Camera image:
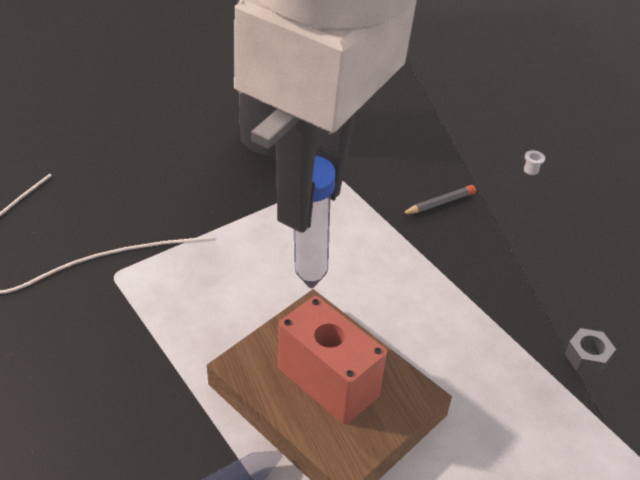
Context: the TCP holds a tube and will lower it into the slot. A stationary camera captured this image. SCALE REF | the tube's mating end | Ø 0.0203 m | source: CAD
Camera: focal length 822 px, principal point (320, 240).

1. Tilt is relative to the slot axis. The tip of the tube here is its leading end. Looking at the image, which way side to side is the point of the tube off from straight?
Right

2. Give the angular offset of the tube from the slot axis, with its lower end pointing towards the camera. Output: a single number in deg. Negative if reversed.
-7

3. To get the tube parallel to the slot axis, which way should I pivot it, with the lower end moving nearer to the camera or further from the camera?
nearer

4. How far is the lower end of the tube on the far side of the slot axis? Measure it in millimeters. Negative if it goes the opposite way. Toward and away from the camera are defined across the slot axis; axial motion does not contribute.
-30.3

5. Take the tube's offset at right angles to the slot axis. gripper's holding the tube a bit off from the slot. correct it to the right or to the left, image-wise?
to the right

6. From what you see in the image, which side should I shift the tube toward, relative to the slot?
The right
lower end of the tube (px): (311, 285)
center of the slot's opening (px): (329, 335)
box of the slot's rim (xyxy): [314, 323, 344, 347]
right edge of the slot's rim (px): (344, 336)
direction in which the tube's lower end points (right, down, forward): [-0.01, 0.63, 0.78]
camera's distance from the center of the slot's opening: 58.9 cm
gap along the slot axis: 84.7 mm
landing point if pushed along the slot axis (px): (306, 368)
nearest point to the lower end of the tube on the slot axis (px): (336, 251)
